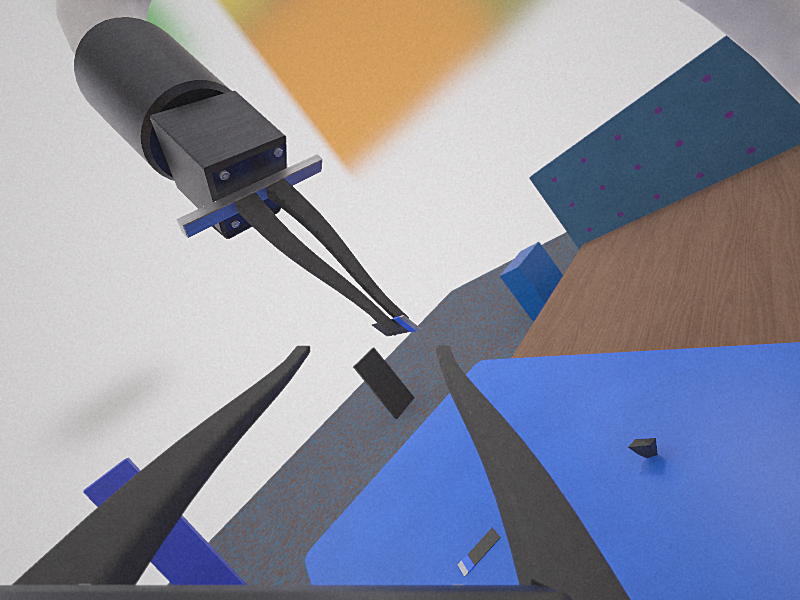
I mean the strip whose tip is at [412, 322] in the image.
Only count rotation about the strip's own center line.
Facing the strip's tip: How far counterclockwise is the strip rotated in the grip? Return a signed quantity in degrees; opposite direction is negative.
18
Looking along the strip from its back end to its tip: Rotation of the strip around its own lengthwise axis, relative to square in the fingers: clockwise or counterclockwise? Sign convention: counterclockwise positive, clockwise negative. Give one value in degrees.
-18
